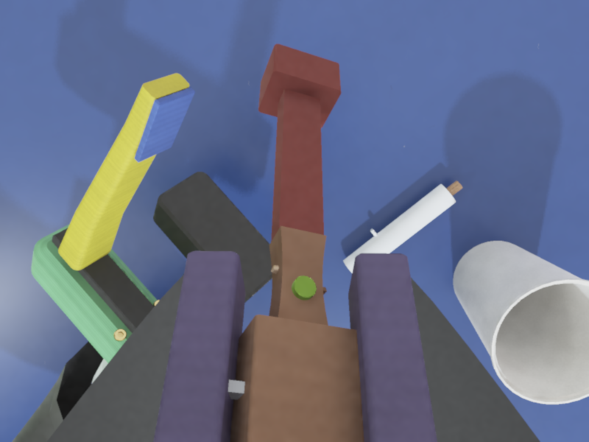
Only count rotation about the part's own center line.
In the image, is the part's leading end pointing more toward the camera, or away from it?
Away

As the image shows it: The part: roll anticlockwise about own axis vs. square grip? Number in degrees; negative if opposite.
-20

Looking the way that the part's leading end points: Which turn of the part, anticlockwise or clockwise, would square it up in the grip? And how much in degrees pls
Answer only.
20° anticlockwise

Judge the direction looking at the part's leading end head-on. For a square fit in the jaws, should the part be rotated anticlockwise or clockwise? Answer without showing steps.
Clockwise
